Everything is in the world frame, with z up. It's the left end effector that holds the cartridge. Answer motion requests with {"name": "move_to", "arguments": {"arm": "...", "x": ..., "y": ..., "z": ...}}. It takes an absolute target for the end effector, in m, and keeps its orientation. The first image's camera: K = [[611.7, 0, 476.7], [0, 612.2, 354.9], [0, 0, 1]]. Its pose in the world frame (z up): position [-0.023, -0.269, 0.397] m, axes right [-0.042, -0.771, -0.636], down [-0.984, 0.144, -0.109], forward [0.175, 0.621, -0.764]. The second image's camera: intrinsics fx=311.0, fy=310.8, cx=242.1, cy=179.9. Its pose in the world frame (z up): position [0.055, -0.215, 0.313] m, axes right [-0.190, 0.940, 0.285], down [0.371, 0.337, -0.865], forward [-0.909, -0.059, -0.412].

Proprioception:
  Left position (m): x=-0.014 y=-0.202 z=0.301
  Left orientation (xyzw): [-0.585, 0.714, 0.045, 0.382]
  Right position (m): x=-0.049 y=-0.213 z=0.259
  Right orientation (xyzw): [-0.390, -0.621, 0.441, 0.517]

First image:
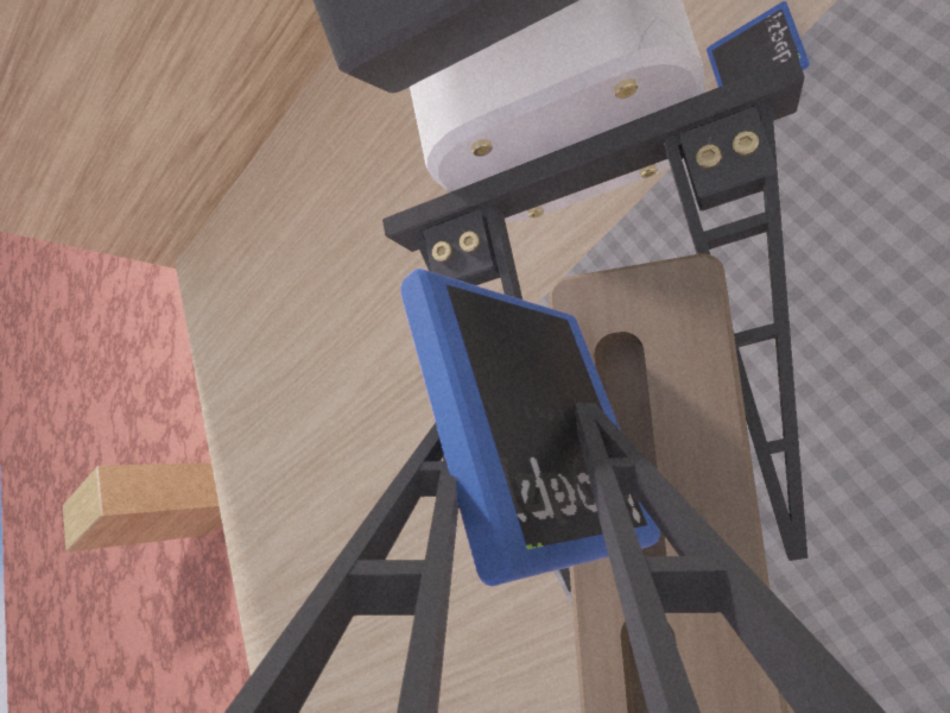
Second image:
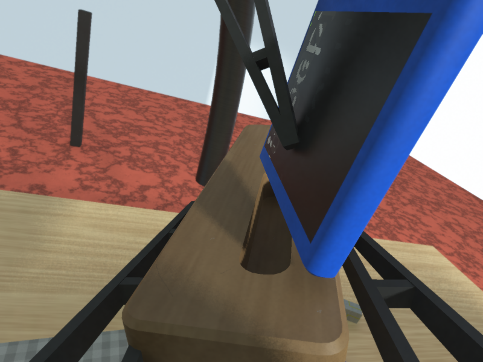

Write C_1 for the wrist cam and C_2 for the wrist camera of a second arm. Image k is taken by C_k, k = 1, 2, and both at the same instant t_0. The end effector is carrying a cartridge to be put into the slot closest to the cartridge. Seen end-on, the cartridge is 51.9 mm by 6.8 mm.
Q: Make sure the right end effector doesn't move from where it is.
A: {"name": "move_to", "arguments": {"arm": "right", "x": -0.049, "y": -0.213, "z": 0.259}}
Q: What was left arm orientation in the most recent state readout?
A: [-0.585, 0.714, 0.045, 0.382]
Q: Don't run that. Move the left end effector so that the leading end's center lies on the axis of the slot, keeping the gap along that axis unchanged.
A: {"name": "move_to", "arguments": {"arm": "left", "x": -0.021, "y": -0.206, "z": 0.300}}
